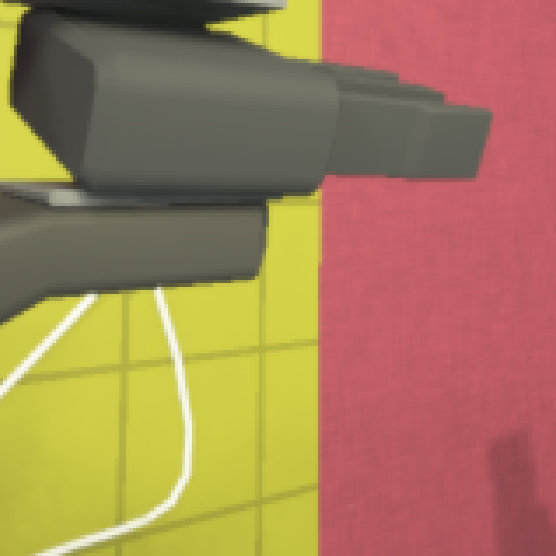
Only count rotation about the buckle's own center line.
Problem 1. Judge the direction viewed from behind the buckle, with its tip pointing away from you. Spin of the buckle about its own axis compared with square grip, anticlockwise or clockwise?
clockwise

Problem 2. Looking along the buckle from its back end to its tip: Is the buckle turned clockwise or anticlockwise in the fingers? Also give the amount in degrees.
clockwise, 18°

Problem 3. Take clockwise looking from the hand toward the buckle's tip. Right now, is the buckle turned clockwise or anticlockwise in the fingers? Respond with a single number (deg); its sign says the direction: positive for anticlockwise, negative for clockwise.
-18
